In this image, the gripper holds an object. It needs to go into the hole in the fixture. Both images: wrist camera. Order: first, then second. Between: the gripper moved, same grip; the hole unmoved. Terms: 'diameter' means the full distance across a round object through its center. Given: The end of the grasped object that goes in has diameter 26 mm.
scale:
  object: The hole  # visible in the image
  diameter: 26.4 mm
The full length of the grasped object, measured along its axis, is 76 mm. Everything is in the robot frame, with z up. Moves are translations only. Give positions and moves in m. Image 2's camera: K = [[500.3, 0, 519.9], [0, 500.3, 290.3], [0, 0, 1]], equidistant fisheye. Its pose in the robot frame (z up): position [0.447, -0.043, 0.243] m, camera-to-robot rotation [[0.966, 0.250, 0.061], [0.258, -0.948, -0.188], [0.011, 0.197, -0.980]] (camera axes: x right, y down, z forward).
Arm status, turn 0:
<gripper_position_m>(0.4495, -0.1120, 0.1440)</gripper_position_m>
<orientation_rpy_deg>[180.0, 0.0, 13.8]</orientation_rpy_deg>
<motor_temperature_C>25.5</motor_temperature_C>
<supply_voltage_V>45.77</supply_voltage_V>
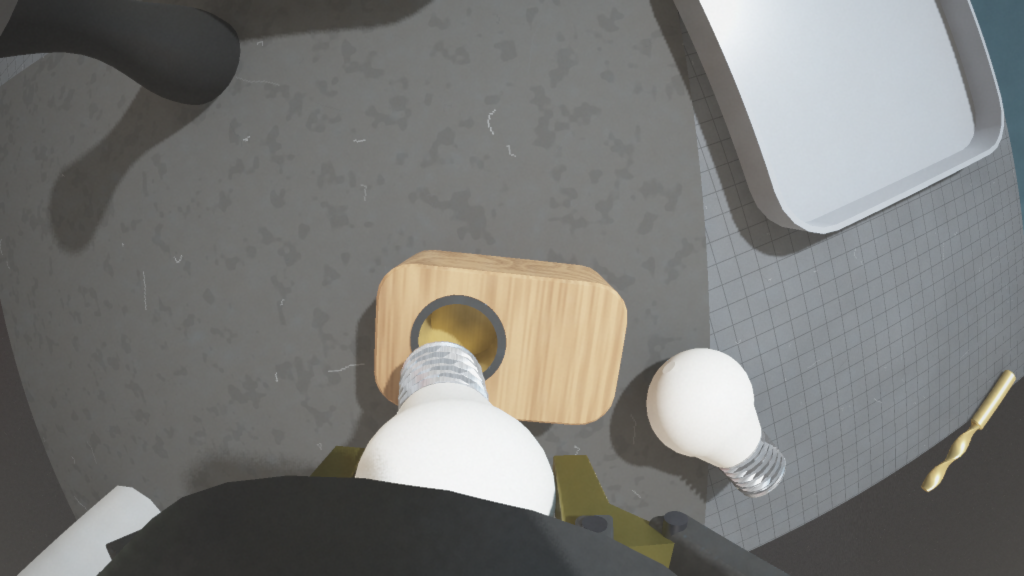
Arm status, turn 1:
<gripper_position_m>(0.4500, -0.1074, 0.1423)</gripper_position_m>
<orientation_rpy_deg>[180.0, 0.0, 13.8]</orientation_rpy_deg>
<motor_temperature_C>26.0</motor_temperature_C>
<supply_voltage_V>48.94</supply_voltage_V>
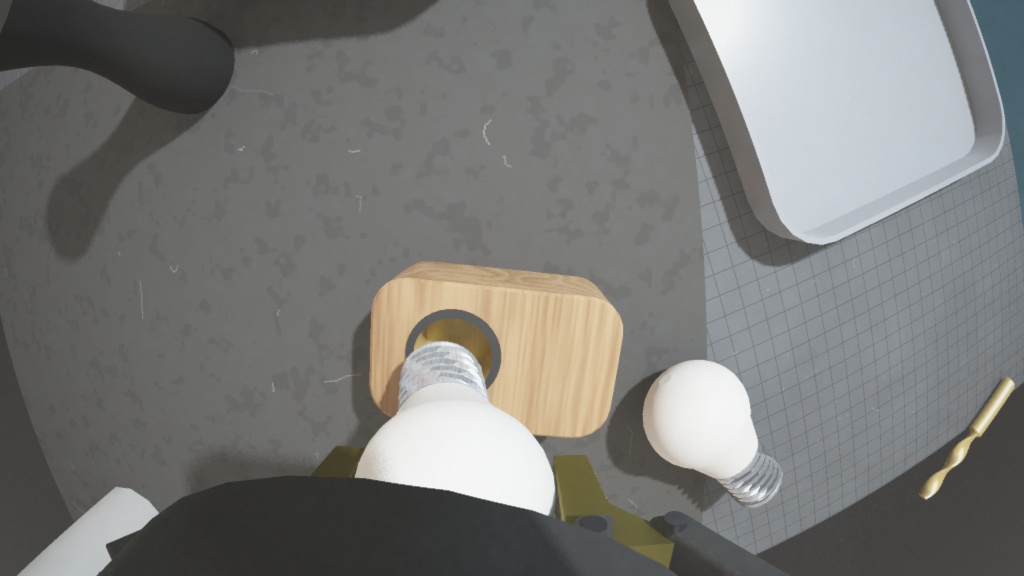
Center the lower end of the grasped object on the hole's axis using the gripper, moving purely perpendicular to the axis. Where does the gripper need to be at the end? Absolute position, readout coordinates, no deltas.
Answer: (0.4517, -0.1044, 0.1423)

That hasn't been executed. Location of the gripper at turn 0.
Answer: (0.4495, -0.1120, 0.1440)

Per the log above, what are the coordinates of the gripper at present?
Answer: (0.4500, -0.1074, 0.1423)

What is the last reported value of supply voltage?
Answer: 48.94 V
